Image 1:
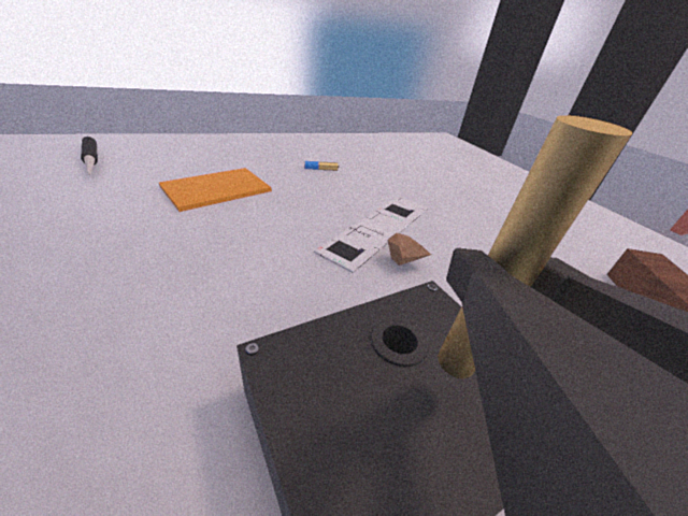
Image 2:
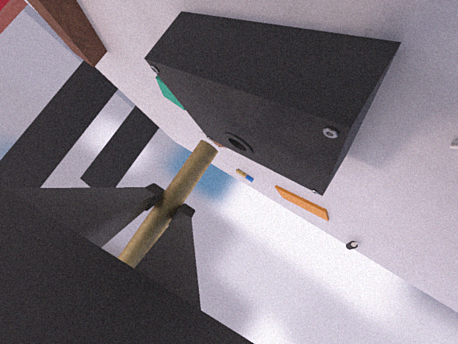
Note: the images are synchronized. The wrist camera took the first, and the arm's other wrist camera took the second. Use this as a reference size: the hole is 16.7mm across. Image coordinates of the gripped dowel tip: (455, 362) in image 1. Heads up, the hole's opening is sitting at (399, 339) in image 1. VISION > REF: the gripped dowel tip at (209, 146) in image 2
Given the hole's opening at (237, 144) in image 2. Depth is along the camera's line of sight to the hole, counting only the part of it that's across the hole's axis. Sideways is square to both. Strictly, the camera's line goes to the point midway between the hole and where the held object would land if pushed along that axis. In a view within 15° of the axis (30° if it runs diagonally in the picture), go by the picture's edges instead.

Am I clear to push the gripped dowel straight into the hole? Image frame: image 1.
Not yet. Shift the gripped dowel 0.0235 m left and 0.0135 m to the far side. Then push it straight in.
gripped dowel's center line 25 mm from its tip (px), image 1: (481, 317)
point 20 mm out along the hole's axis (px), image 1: (409, 308)
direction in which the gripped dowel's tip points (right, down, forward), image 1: [-0.10, 0.78, 0.62]
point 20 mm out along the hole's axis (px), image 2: (222, 166)
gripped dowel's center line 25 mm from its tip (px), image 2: (186, 179)
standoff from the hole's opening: 0.0172 m
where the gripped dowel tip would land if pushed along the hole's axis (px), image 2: (224, 124)
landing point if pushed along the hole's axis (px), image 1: (442, 387)
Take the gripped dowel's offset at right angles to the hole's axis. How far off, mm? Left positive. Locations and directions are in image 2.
15.2 mm
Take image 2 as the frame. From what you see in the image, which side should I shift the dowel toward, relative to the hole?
The right
